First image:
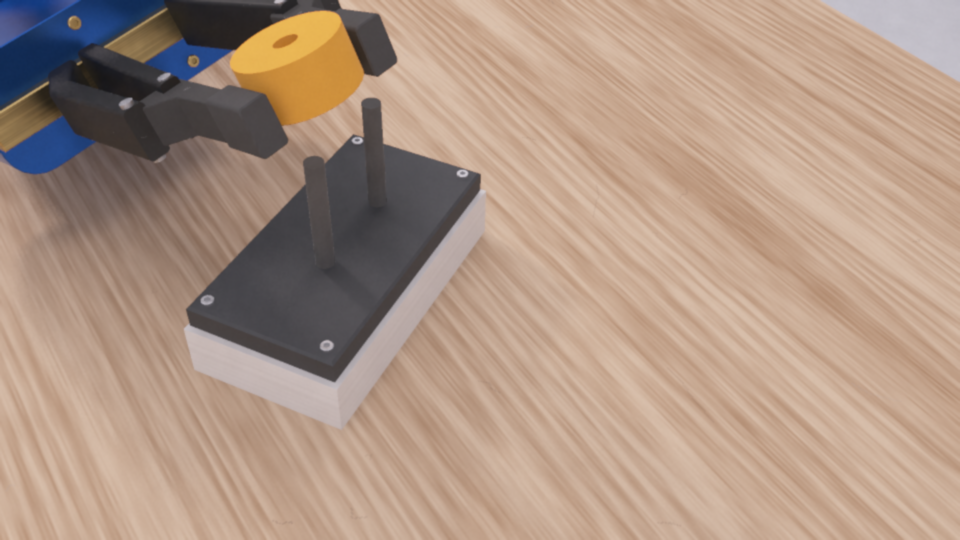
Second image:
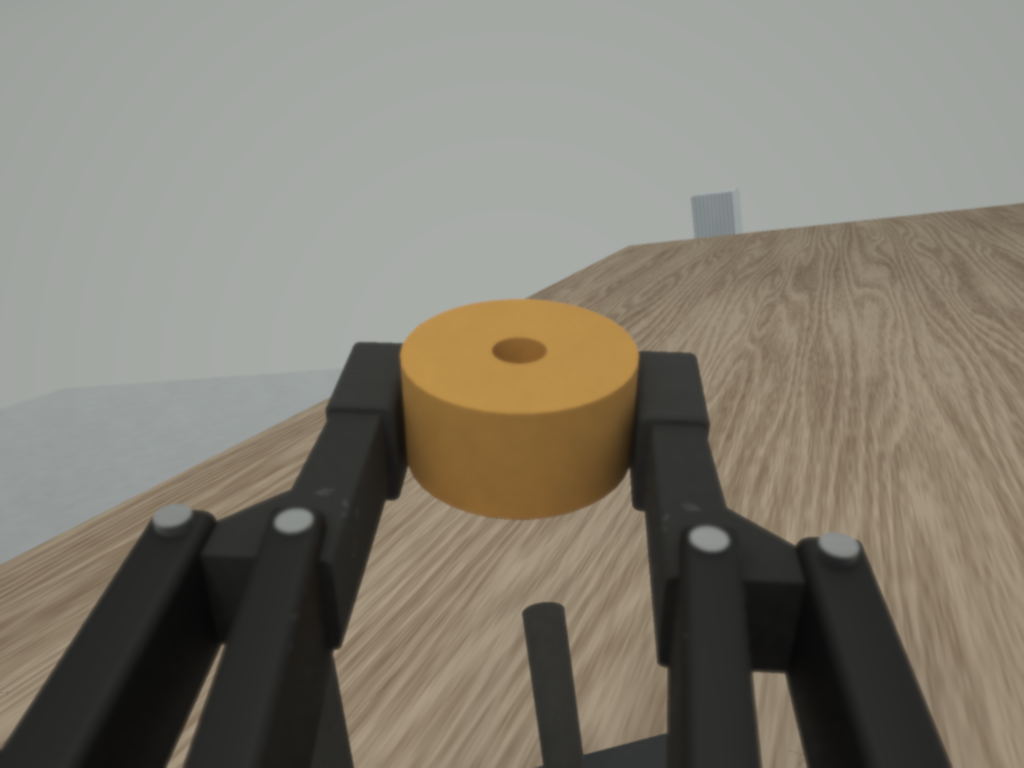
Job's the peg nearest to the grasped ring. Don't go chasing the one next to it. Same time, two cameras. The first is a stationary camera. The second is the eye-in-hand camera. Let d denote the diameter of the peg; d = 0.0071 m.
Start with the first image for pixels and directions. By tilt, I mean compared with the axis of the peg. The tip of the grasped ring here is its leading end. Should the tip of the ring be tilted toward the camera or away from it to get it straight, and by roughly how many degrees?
Away from the camera, 10°
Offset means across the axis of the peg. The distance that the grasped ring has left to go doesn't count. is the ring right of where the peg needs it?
yes
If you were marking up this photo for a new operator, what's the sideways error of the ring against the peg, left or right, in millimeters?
Right, 1.4 mm
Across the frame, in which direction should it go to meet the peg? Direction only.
left
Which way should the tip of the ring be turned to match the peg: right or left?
Left
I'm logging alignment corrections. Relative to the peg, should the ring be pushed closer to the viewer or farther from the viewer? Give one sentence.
It should be pushed farther from the viewer.
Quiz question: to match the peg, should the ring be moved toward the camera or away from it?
Away from it
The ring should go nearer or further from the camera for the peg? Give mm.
Further, 0.9 mm.
